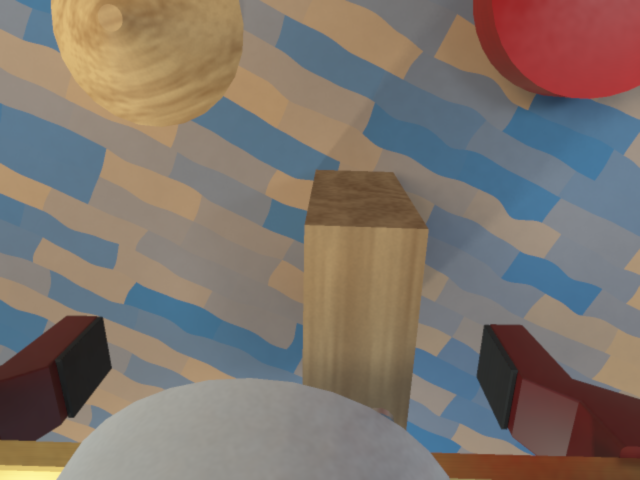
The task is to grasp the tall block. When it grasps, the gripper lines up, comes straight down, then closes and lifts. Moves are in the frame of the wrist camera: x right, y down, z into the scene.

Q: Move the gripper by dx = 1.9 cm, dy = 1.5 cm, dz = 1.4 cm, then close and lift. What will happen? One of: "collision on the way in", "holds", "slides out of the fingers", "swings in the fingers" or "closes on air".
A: holds

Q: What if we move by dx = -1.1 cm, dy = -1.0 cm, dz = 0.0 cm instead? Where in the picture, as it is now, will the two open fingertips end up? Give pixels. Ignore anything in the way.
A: (64, 305) and (435, 312)

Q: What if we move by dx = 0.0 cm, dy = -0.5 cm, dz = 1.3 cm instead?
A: (128, 315) and (463, 322)

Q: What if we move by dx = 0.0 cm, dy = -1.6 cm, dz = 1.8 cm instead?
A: (136, 275) and (458, 281)

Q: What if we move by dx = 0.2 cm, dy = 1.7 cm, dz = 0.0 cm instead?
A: (117, 405) and (488, 415)

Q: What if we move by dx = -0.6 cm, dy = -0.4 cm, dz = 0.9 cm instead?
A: (103, 322) and (447, 329)

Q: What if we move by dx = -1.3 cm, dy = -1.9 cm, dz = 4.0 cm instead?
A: (124, 261) and (400, 266)

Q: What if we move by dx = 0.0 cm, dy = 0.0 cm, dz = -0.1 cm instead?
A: (106, 343) and (480, 351)

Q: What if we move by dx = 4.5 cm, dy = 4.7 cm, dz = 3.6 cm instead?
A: (288, 455) and (575, 463)
